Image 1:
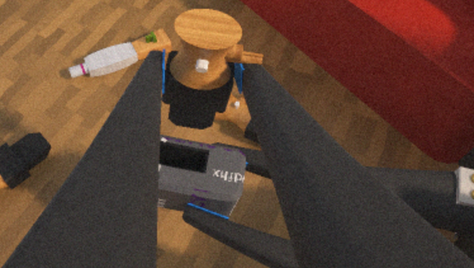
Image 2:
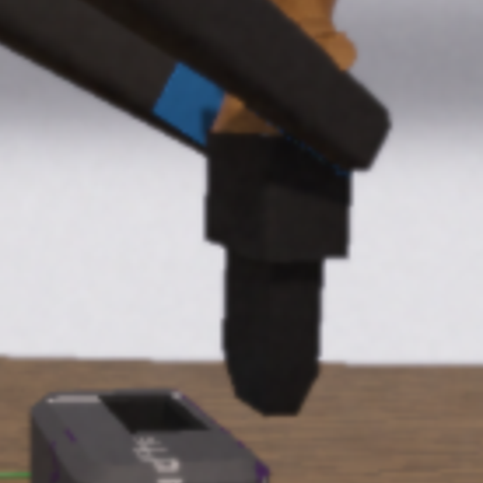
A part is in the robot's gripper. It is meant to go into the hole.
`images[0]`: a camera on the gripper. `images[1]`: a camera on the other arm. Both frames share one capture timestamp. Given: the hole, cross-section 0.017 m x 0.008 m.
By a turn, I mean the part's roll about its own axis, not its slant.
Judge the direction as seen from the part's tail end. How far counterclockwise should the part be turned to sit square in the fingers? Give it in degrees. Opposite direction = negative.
9

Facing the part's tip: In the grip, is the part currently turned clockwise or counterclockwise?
counterclockwise

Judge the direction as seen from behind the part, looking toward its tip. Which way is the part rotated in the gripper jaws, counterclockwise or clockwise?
clockwise
